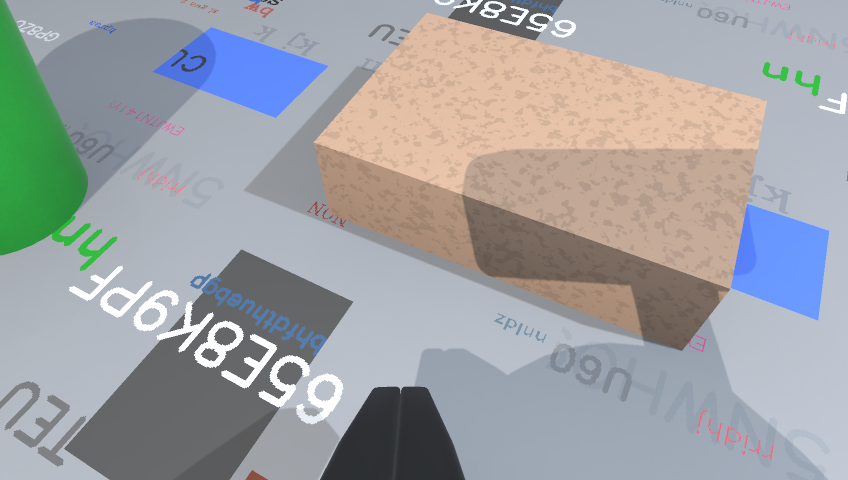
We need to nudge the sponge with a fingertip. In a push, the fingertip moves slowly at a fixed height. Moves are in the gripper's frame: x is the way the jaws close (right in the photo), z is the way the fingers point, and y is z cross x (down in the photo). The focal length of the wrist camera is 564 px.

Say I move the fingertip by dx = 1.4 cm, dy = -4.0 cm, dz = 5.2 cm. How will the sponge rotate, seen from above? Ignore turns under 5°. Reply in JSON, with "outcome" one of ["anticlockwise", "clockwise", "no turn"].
{"outcome": "clockwise"}

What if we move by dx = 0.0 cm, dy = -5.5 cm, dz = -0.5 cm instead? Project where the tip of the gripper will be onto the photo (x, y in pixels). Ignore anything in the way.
(391, 117)
